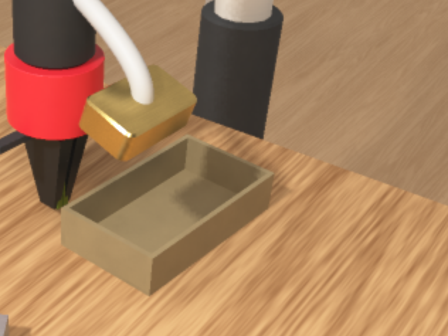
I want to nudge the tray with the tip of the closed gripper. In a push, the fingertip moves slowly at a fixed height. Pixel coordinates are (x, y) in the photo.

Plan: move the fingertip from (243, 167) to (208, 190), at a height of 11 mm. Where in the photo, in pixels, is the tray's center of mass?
(169, 213)

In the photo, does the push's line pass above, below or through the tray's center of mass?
Through it

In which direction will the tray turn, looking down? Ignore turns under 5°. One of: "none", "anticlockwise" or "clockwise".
none
